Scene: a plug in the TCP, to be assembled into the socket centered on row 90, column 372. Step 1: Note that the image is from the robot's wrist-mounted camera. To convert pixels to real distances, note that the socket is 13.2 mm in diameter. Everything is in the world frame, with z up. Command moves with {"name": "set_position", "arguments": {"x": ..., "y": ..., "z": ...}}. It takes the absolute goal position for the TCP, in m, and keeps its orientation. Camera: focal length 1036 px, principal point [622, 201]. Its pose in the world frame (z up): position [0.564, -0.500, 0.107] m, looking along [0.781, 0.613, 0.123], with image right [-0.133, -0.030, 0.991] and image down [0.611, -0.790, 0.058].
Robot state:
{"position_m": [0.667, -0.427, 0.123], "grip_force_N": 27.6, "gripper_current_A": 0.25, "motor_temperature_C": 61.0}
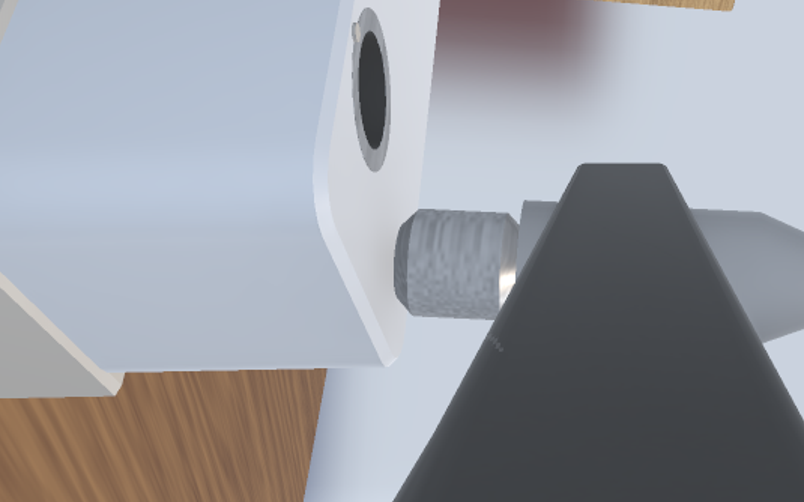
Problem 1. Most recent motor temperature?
61.0 C
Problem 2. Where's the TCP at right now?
[0.667, -0.427, 0.123]
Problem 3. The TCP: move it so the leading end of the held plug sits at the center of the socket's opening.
{"name": "set_position", "arguments": {"x": 0.651, "y": -0.415, "z": 0.119}}
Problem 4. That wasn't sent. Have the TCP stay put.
{"name": "set_position", "arguments": {"x": 0.667, "y": -0.427, "z": 0.123}}
